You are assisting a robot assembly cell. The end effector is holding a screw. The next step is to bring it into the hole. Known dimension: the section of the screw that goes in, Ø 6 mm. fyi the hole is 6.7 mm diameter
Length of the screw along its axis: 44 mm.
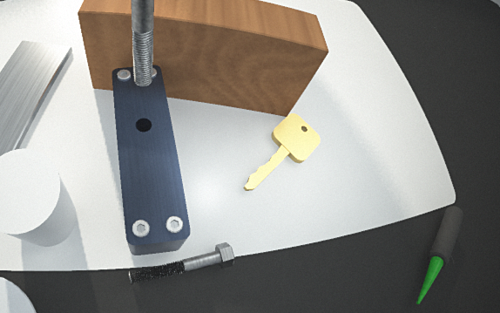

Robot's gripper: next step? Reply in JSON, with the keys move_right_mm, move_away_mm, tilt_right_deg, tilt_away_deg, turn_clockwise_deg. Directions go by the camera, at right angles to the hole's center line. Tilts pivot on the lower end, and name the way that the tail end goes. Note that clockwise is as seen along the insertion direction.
{"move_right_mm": 0.2, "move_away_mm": 0.1, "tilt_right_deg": 0, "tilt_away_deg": 0, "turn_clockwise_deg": 0}
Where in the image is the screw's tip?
(143, 80)
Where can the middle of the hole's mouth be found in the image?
(143, 124)
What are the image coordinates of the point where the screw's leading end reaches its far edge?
(143, 73)
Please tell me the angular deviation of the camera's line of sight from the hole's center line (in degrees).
32
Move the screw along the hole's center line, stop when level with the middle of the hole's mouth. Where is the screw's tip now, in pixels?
(143, 125)
